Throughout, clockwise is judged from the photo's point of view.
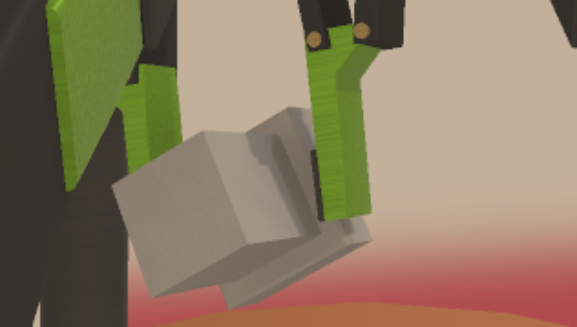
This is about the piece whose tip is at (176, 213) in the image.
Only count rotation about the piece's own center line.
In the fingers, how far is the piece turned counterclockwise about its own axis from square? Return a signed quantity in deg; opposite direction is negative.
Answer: 20

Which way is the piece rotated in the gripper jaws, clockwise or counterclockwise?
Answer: Counterclockwise
